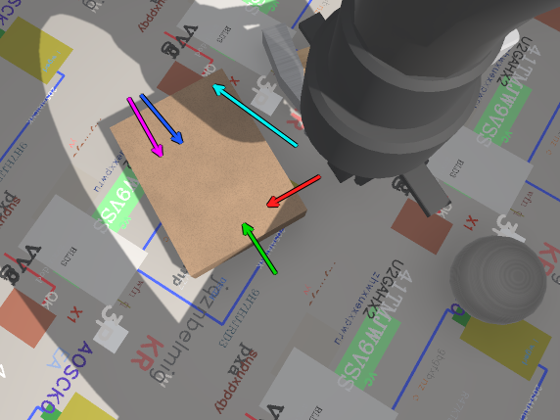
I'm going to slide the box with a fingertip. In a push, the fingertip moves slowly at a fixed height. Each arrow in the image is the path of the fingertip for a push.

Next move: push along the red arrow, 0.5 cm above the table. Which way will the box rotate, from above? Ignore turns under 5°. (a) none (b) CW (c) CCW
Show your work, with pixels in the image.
The push goes from (318, 176) to (268, 205).
In the image, it goes mostly left.
The center of mass is at (208, 172).
The push's line passes below the center of mass.
Pushing left, below the center of mass, turns it clockwise.
Answer: b
